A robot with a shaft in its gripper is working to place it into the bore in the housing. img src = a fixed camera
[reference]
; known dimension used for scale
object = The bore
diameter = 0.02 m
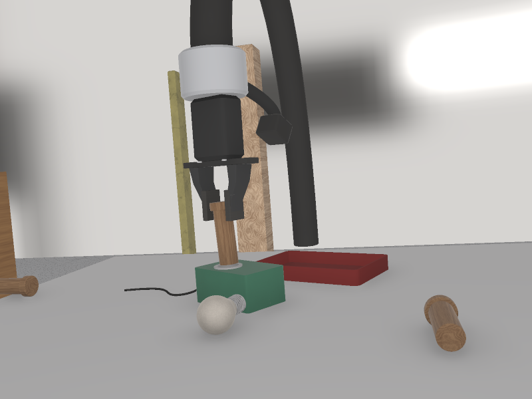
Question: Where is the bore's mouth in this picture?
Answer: (228, 265)
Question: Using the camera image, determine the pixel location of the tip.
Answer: (229, 263)
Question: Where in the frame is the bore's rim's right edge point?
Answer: (237, 264)
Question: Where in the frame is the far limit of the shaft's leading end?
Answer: (229, 262)
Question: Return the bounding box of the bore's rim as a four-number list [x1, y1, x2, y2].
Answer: [218, 263, 237, 267]
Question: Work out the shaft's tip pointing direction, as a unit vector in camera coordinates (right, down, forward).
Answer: [0.12, 0.99, 0.03]
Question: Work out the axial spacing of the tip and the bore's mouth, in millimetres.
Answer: 1.9
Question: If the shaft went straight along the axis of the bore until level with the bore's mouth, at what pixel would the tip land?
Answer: (229, 265)
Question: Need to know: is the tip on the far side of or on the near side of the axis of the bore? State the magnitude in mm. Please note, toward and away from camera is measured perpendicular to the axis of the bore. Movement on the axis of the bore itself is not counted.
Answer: Can't tell exactly from this view: somewhere between 17.0 mm to the near side and 6.0 mm to the far side. I'd look again from closer, or from another side.
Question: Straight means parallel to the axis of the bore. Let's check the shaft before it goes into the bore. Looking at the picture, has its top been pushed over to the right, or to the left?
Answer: Left
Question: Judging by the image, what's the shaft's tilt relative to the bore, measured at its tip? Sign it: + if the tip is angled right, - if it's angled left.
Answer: 3°
